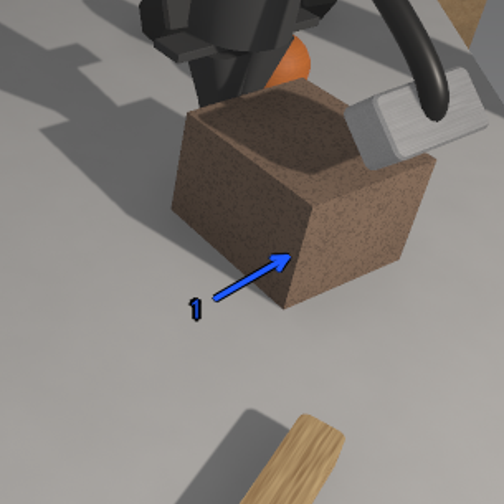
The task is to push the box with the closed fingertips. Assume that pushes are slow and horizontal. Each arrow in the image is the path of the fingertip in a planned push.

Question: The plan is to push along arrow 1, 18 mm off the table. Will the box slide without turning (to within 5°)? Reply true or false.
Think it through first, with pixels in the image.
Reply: The push goes from (215, 298) to (287, 257).
In the image, it goes mostly right.
The center of mass is at (293, 186). Projected to the push's height, it's at (287, 210).
The push's line passes below the center of mass.
Pushing right, below the center of mass, turns it counterclockwise.
Answer: false
